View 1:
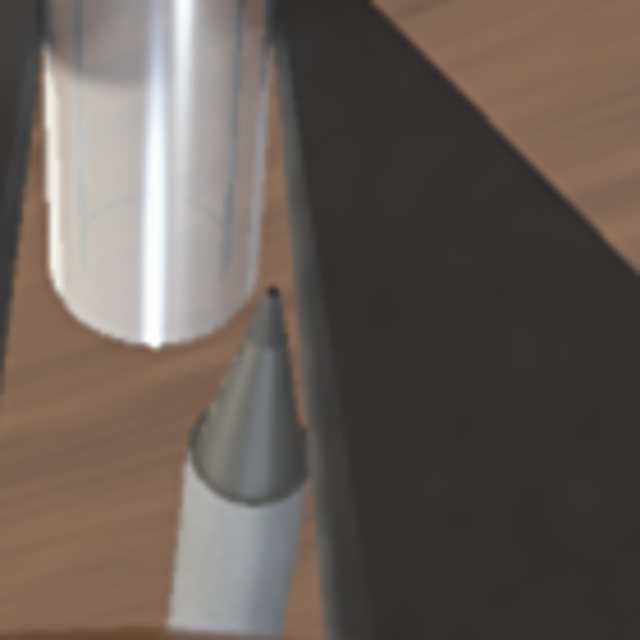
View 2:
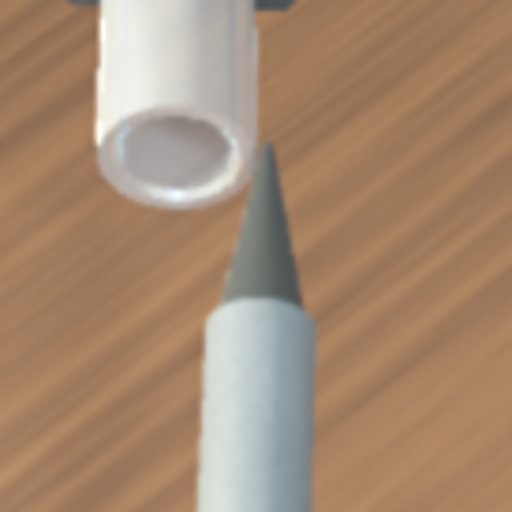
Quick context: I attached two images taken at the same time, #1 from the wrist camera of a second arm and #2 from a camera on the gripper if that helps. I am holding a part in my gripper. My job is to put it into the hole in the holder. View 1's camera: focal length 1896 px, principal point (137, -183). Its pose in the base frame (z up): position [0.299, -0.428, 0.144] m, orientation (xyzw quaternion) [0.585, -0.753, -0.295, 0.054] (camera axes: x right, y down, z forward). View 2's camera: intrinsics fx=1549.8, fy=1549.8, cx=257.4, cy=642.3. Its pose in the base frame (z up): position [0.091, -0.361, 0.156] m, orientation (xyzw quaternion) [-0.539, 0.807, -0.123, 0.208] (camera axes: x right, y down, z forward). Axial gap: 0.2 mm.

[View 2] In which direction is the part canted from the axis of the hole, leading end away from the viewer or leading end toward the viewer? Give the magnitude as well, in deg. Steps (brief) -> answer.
Leading end at (267, 145)
30 mm back along its center line: (257, 414)
If it were straight, that would be at (270, 410)
The difference has a component of 3.8 px away from the viewer
At about 5.36 px/mm, that's 3.8 / 5.36 = 0.7 mm
Its rear end leans asin(0.7 / 30) = 1° that way, so its leading end points toward the viewer
Answer: 1 deg toward
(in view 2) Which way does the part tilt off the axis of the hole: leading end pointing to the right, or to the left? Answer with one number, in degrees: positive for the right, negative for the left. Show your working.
Leading end at (267, 145)
30 mm back along its center line: (257, 414)
If it were straight, that would be at (270, 410)
The difference has a component of 12.6 px to the left
At about 10.78 px/mm, that's 12.6 / 10.78 = 1.2 mm
Its rear end leans asin(1.2 / 30) = 2° that way, so its leading end points to the right
Answer: 2
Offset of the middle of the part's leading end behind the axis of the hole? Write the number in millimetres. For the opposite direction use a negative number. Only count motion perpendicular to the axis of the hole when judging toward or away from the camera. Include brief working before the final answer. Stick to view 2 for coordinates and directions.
View 2: leading end at (267, 145), hole at (176, 159)
View 1: leading end at (272, 291), hole at (154, 259)
Let g be the gap along the axis, d the offset away from view 2's camera, and s the offset to the right in view 2
s ≈ 9.1 mm
In view 2 it looks -1.7 mm out along the axis: 0.79 g + 0.62 d - 0.02 s = -1.7
In view 1 it looks 2.2 mm out along the axis: 0.65 g - 0.76 d + 0.02 s = 2.2
Solving: g = 0.1 mm, d = -2.6 mm
Answer: -2.6
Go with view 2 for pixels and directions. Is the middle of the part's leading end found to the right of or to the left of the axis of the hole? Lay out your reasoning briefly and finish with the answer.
Leading end at (267, 145), hole at (176, 159)
Gap along the axis ≈ 0.2 mm
Pushed straight in, it lands at (267, 143)
Its miss has a component of 90.9 px to the right
Scale that way ≈ 9.99 px/mm
Offset = 90.9 / 9.99 = 9.1 mm
Answer: Right
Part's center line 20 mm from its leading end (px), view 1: (251, 444)
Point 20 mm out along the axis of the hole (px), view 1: (151, 417)
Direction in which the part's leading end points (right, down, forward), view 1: [0.04, -0.79, -0.62]
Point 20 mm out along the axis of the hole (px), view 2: (174, 330)
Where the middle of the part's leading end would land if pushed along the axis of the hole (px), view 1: (273, 290)
